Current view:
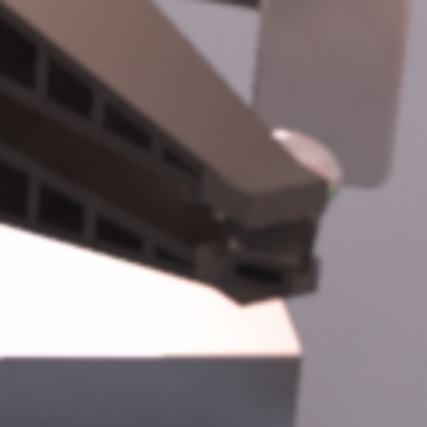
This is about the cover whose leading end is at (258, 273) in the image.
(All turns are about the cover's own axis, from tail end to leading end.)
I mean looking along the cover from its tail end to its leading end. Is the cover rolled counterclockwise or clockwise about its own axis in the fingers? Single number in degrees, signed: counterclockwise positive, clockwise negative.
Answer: 7
